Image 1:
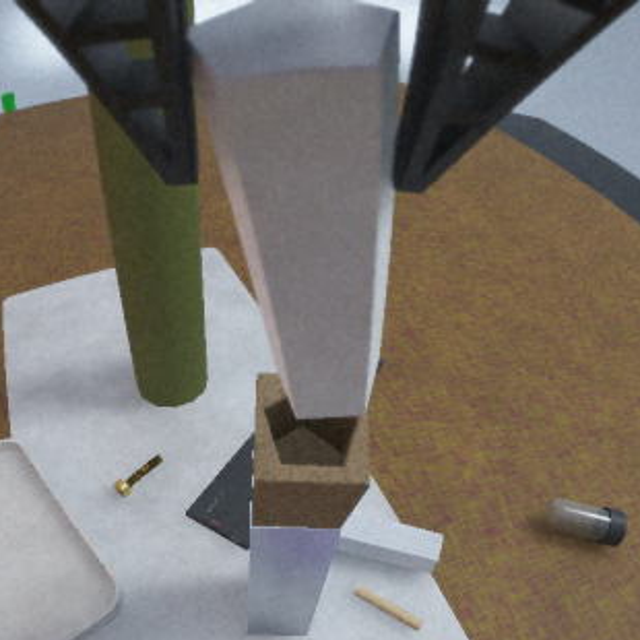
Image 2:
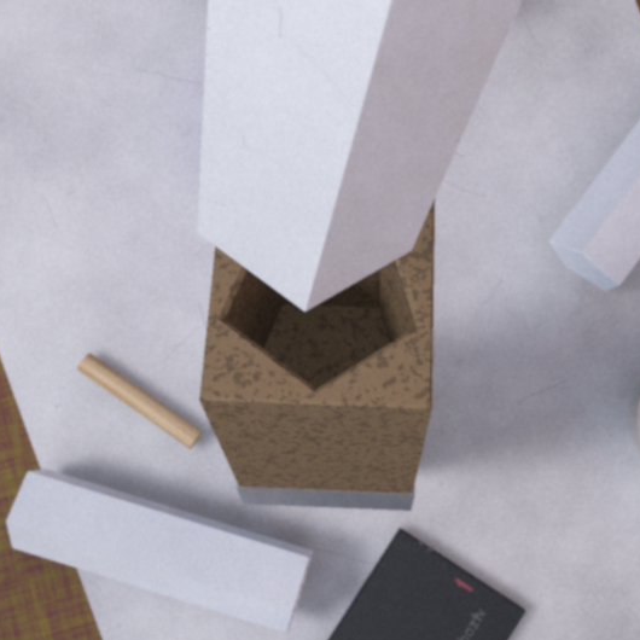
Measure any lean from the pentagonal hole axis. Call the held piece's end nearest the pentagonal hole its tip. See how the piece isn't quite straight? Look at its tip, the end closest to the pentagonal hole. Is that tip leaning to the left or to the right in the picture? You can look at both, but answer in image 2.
Left
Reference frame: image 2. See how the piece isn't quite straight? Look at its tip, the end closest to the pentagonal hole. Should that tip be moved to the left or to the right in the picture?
Right
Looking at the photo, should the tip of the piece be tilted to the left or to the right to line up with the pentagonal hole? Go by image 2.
To the right.
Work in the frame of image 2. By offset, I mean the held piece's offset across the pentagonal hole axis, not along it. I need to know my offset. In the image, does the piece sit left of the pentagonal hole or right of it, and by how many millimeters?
Left of it, 1.1 mm
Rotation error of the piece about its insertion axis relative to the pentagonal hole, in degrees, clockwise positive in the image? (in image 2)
-2
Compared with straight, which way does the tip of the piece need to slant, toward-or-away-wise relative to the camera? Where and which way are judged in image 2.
Away from the camera
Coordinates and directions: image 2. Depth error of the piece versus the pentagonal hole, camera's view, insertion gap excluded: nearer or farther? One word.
nearer
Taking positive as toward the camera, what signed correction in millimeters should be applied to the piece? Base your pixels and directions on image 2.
-1.2 mm
